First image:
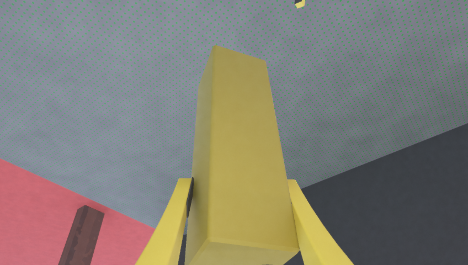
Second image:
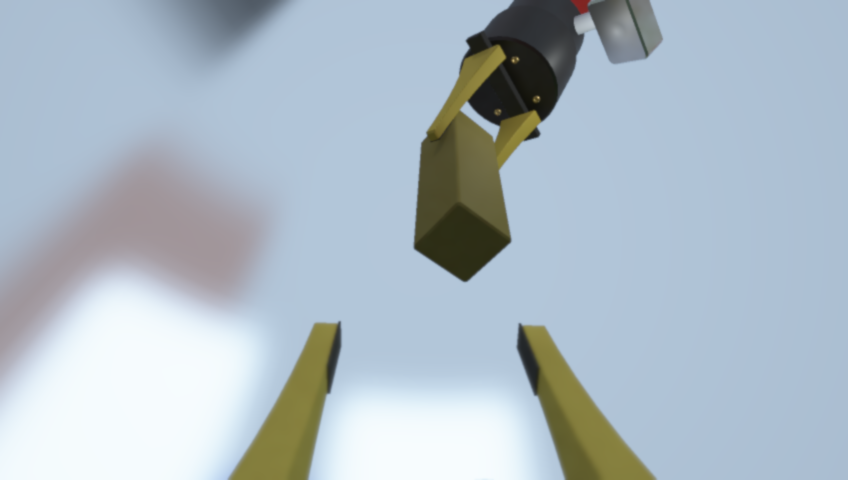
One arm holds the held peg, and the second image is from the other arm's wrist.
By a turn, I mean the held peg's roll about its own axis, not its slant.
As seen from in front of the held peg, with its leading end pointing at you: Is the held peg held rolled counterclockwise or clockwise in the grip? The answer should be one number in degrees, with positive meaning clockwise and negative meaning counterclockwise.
-19

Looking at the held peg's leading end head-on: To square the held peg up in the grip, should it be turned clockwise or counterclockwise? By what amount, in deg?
clockwise, 19°

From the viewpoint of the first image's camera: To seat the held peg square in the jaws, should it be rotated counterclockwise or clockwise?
counterclockwise

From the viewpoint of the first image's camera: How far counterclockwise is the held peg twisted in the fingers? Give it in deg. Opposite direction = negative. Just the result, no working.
-19
